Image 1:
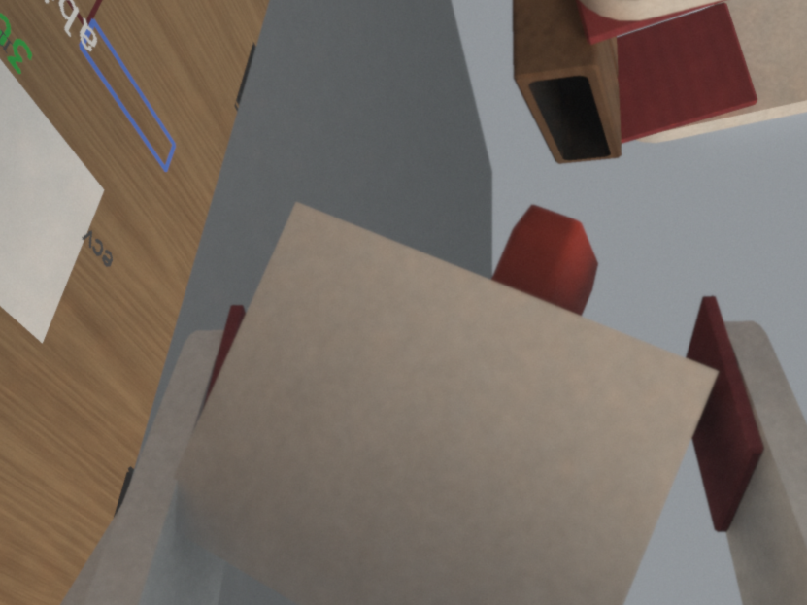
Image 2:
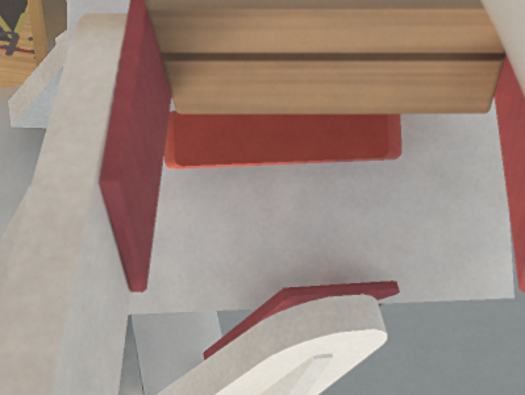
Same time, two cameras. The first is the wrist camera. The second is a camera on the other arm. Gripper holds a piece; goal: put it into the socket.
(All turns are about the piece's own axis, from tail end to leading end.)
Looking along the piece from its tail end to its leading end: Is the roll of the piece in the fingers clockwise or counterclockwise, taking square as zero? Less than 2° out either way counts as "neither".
Counterclockwise
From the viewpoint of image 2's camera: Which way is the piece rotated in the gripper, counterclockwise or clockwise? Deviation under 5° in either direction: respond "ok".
Clockwise
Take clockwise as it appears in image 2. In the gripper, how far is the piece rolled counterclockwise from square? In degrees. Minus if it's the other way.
-14
